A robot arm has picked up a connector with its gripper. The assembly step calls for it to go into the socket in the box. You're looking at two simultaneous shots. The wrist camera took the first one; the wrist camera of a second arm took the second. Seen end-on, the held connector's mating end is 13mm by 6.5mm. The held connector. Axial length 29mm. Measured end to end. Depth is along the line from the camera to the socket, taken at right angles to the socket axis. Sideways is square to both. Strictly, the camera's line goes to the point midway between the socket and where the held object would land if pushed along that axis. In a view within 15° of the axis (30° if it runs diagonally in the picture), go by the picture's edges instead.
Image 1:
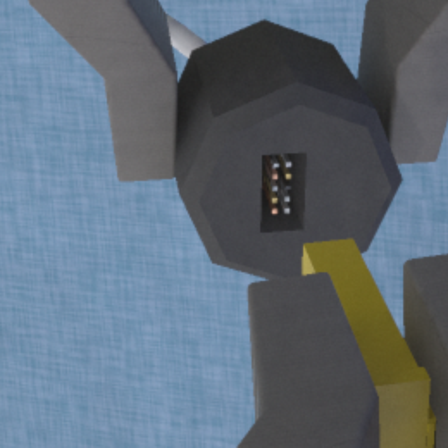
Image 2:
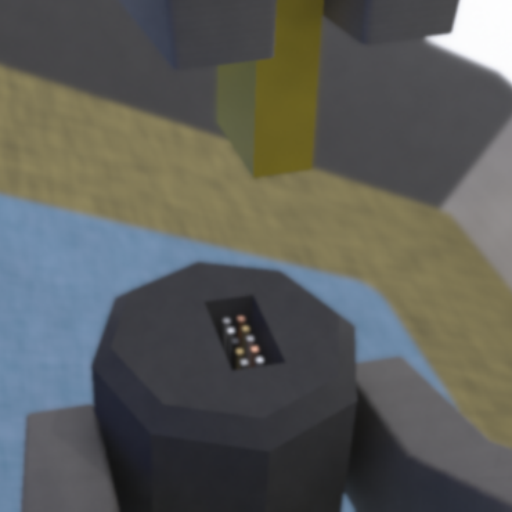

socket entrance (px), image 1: (283, 193)
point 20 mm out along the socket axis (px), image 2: (249, 199)
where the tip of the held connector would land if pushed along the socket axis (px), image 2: (251, 344)
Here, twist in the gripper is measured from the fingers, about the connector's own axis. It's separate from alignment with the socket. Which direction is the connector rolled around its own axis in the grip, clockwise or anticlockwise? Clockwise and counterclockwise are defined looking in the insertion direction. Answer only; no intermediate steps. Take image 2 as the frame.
clockwise
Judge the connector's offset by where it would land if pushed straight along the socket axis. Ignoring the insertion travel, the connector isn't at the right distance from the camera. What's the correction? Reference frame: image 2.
Move it farther from the camera.
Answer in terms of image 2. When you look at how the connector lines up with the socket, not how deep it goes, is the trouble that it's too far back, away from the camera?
No
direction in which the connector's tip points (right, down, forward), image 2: [0.04, 0.88, 0.48]
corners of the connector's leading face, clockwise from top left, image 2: (216, 124), (270, 117), (312, 172), (252, 180)
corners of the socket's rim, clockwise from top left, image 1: (262, 155), (306, 152), (303, 229), (260, 233)
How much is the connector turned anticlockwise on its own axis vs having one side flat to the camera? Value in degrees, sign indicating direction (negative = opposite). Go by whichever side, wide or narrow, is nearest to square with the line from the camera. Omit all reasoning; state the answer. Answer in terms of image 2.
20.1
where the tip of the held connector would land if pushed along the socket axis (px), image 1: (282, 177)
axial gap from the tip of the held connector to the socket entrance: 28.6 mm
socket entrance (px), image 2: (243, 330)
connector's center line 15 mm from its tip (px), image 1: (358, 358)
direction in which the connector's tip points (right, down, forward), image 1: [-0.18, -0.32, 0.93]
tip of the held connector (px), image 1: (326, 283)
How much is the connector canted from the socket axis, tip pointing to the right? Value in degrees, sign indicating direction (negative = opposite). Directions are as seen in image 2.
0.9
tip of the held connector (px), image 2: (261, 147)
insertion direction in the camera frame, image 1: [-0.17, -0.31, 0.93]
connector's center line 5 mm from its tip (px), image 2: (263, 106)
